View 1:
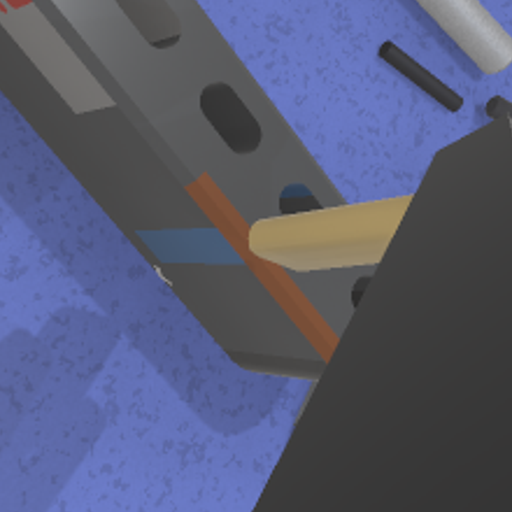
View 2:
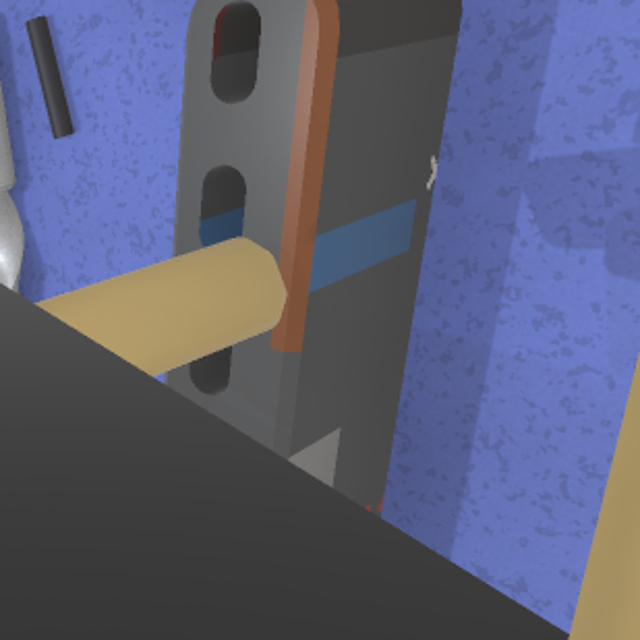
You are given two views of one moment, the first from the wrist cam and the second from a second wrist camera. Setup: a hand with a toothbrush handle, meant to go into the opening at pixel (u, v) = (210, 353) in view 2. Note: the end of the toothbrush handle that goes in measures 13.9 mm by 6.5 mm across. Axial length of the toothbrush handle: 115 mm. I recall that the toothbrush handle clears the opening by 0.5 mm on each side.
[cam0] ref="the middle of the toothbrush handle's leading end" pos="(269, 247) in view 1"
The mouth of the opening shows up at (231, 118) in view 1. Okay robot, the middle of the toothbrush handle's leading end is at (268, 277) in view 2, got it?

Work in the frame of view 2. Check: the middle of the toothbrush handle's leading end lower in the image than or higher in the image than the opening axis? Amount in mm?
7.2 mm higher
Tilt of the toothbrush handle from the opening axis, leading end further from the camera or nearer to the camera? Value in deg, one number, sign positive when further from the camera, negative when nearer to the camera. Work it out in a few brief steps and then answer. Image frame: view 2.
If it were straight, the toothbrush handle would be seen about 33° from end-on
It's seen about 38° from end-on
Its tail end leans 38 - 33 = 5° further from the camera, so its leading end points nearer to the camera
Answer: -5
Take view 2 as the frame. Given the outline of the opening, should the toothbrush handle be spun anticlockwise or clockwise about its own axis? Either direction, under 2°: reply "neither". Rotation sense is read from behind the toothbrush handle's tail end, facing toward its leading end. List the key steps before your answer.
Across its leading end, its midline runs from (258, 250) to (278, 304)
Matched to the opening, that would run from (271, 249) to (266, 304)
So it's rolled about 28° anticlockwise
Answer: clockwise
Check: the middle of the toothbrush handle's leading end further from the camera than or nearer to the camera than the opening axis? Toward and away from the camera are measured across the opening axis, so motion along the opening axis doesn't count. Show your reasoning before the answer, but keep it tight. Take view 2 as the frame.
View 2: leading end at (268, 277), opening at (210, 353)
View 1: leading end at (269, 247), opening at (231, 118)
Let g be the gap along the axis, d the offset away from view 2's camera, and s the offset downward in view 2
s ≈ -7.2 mm
In view 2 it looks -11.9 mm out along the axis: 0.61 g + 0.79 d + 0.03 s = -11.9
In view 1 it looks 22.9 mm across the axis (down is positive): -0.91 d - 0.41 s = 22.9
Solving: g = 9.2 mm, d = -21.9 mm
Answer: nearer
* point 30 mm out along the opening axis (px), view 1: (328, 101)
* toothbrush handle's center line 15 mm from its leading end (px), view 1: (322, 239)
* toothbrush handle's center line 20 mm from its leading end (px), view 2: (174, 311)
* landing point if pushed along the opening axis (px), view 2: (303, 263)
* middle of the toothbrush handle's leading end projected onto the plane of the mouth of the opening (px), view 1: (240, 247)
